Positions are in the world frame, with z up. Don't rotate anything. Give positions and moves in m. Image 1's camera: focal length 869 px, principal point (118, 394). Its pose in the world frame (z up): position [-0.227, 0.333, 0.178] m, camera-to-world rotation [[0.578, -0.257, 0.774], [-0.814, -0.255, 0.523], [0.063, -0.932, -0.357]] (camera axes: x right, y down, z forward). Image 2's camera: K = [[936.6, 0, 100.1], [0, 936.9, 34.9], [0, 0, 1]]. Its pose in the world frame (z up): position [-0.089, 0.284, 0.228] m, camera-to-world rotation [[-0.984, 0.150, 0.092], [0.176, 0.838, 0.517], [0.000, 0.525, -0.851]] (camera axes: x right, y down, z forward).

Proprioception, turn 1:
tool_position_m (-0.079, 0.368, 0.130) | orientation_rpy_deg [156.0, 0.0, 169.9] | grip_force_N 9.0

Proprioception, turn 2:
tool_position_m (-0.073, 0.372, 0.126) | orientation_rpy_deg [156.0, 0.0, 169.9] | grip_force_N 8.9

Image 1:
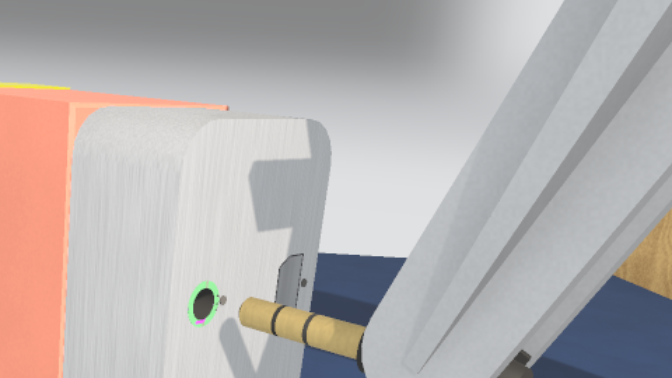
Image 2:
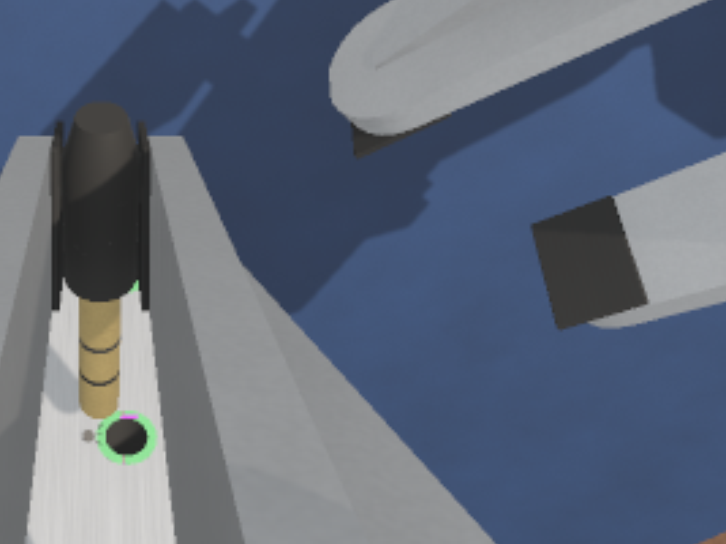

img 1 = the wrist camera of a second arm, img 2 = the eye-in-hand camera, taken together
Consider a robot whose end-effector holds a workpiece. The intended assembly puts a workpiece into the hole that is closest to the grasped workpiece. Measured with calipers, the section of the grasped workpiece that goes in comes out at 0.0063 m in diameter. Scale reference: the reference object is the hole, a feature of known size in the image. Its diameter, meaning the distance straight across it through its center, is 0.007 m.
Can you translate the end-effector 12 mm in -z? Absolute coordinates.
(-0.073, 0.372, 0.114)

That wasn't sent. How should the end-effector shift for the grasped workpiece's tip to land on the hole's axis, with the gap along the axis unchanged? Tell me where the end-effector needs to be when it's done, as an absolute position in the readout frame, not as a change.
(-0.077, 0.373, 0.126)
